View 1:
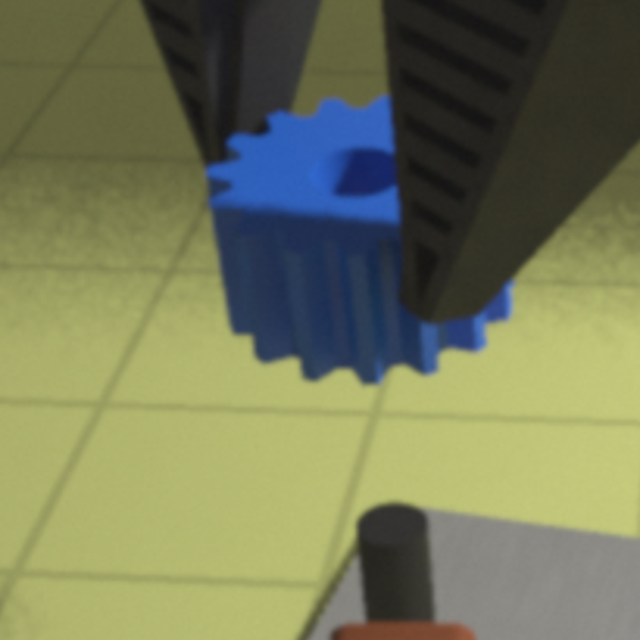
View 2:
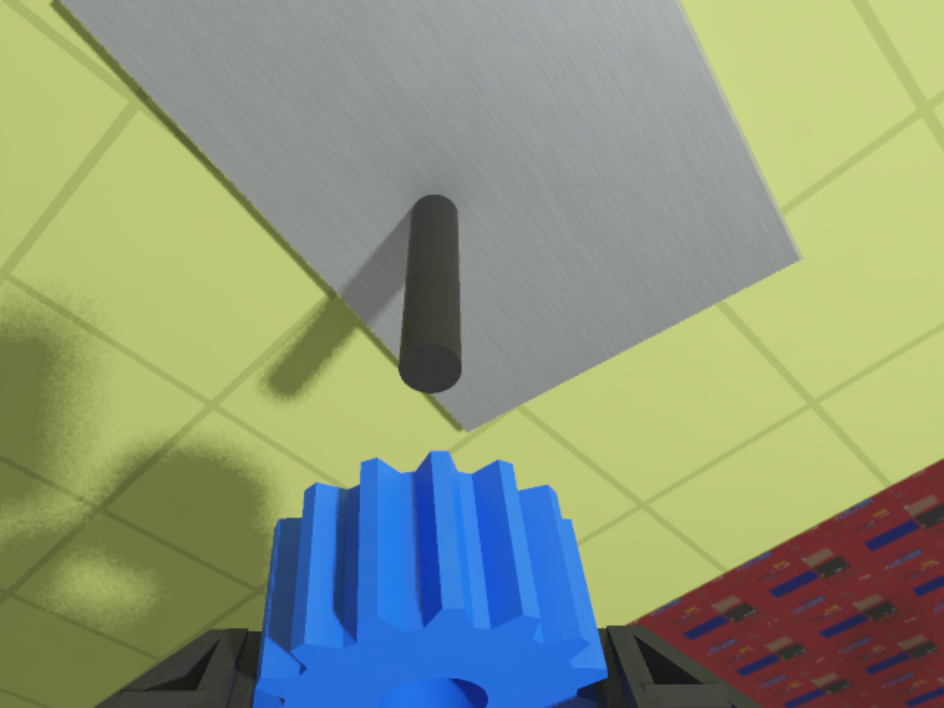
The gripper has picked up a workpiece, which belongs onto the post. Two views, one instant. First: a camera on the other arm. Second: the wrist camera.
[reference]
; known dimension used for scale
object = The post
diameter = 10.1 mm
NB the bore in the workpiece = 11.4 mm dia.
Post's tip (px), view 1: (391, 523)
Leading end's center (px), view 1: (371, 298)
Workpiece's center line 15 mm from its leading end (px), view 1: (360, 197)
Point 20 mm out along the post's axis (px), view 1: (381, 401)
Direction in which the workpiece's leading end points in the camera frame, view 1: [0.00, 0.74, 0.67]
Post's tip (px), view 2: (430, 369)
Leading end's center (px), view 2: (424, 552)
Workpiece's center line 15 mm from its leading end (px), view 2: (431, 671)
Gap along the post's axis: 36 mm
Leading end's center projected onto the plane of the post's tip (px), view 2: (429, 369)
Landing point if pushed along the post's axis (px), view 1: (391, 523)

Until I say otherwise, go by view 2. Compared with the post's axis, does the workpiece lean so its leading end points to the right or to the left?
Left

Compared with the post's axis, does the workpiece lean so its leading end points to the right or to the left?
Left

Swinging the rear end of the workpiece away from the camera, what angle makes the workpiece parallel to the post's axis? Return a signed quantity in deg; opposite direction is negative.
-3

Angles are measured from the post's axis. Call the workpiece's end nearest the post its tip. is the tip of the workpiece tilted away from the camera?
no

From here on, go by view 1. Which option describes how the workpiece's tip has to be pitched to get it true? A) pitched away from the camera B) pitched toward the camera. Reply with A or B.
B

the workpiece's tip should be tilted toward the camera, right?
yes
